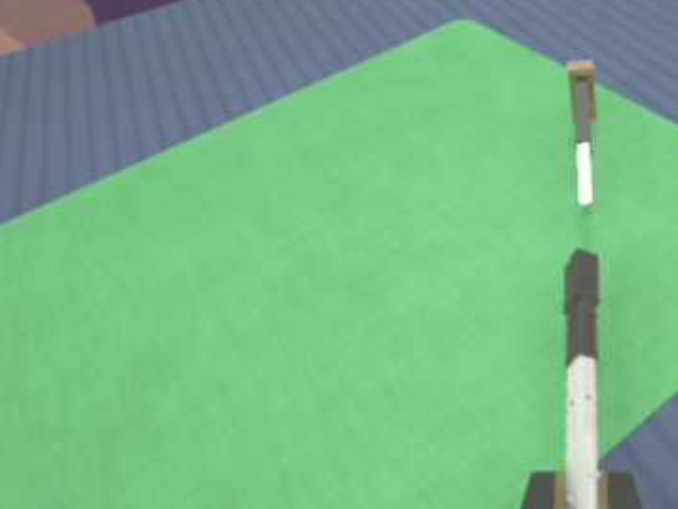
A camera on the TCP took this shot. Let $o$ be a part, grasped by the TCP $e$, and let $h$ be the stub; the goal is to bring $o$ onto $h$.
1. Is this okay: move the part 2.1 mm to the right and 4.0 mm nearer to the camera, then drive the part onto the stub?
Not yet. Roll the part 29° anticlockwise, as seen from its back end. Then make that move, and guide it straight on.

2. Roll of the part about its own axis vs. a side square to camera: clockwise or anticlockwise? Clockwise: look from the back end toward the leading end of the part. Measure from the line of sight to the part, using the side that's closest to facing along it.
Clockwise

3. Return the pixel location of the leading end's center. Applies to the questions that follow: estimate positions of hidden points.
(581, 260)

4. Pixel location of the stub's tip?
(586, 210)

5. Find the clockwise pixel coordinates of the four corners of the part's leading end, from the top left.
(576, 247), (599, 254), (586, 274), (563, 267)

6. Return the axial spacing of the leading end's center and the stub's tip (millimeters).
19.9

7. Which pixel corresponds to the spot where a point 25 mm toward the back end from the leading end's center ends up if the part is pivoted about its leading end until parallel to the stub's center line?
(582, 322)

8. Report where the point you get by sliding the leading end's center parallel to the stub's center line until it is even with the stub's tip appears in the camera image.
(580, 219)
